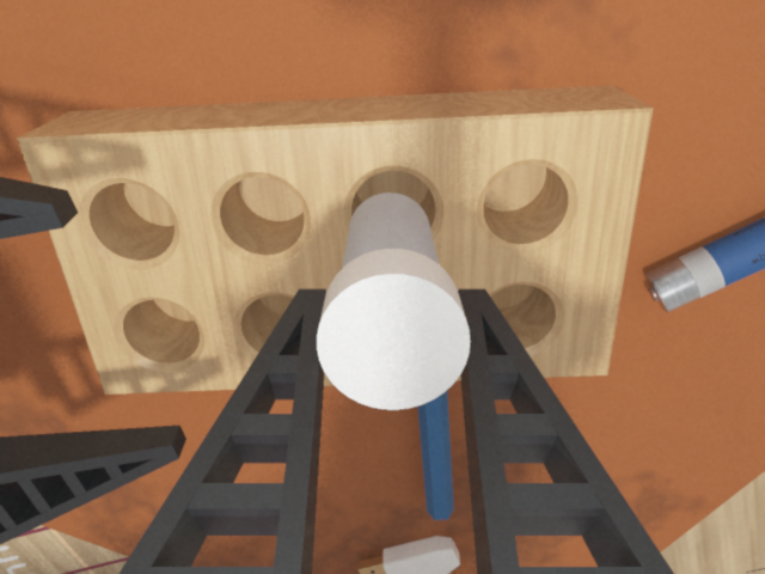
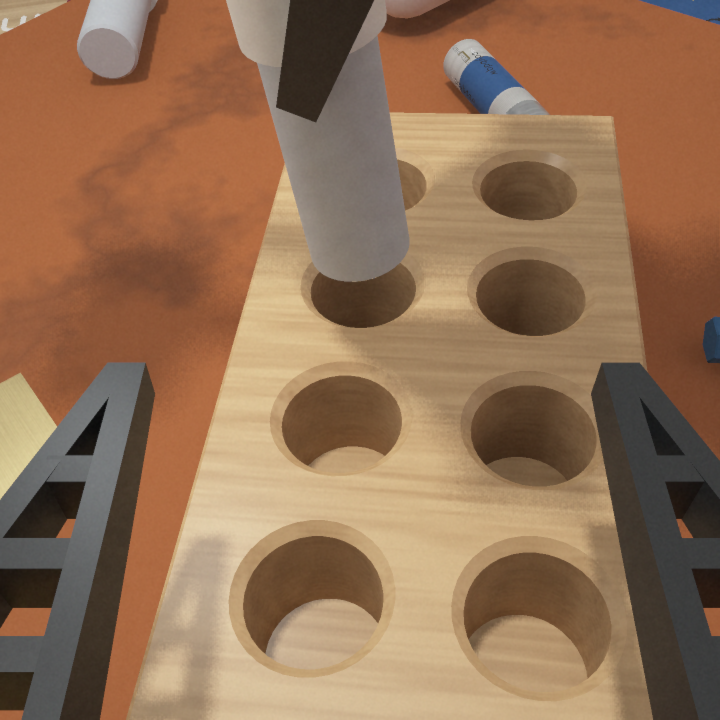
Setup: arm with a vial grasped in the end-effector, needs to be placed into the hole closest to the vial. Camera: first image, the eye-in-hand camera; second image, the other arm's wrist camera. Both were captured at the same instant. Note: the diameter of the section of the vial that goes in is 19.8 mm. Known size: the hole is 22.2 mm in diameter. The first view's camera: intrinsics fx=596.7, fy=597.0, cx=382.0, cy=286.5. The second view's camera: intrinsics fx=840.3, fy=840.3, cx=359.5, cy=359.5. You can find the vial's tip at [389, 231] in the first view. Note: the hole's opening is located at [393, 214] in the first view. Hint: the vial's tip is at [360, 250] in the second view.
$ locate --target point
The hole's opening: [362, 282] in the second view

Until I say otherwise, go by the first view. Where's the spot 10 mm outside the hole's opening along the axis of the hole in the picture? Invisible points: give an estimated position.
[394, 229]
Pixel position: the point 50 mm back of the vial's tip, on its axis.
[392, 320]
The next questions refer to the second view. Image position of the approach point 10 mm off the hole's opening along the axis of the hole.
[359, 246]
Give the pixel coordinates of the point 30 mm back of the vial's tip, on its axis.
[332, 120]
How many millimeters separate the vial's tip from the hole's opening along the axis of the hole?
10.1 mm
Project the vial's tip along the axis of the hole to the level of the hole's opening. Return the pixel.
[363, 286]
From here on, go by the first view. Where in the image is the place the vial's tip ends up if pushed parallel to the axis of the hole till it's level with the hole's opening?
[388, 215]
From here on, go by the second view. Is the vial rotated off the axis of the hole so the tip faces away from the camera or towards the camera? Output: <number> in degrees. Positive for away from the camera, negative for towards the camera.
-1
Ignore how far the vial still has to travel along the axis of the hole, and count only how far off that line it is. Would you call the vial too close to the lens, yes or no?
Yes
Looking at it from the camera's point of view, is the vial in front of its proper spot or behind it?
front
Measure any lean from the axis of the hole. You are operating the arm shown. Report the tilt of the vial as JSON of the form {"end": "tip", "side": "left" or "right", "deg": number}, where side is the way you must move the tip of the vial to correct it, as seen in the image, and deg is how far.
{"end": "tip", "side": "left", "deg": 6}
